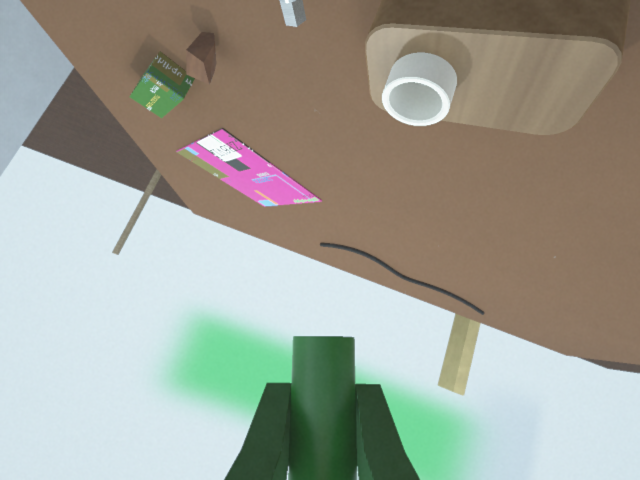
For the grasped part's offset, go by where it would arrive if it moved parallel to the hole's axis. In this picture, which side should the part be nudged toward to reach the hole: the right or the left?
It should be nudged toward the right.
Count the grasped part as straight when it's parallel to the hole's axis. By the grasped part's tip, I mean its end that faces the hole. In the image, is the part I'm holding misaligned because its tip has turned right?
No
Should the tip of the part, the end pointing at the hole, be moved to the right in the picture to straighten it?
Yes
